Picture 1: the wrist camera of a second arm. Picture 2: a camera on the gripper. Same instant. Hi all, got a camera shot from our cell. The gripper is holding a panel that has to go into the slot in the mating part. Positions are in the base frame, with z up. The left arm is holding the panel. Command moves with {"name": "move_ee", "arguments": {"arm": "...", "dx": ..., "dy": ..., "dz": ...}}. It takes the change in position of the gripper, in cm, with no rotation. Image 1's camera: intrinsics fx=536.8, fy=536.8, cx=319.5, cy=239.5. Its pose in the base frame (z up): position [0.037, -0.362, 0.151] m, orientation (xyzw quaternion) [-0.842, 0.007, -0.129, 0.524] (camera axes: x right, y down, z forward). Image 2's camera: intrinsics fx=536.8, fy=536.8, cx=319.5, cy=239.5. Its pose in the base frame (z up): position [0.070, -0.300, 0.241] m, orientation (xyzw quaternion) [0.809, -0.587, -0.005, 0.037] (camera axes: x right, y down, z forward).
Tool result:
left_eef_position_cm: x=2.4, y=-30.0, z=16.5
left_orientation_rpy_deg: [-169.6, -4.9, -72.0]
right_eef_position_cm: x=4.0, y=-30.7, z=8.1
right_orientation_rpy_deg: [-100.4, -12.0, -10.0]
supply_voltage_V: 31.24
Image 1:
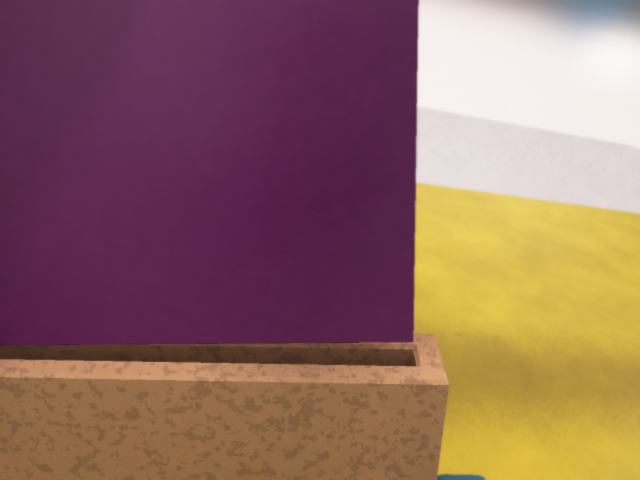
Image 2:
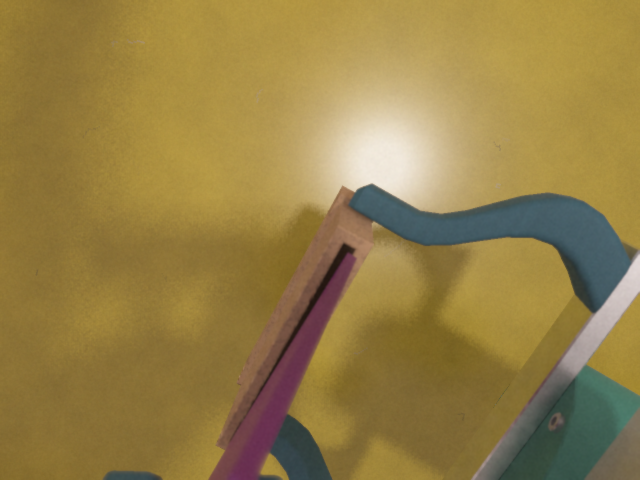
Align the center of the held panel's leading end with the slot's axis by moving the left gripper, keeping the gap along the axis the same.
{"name": "move_ee", "arguments": {"arm": "left", "dx": 0.0, "dy": 0.0, "dz": 0.0}}
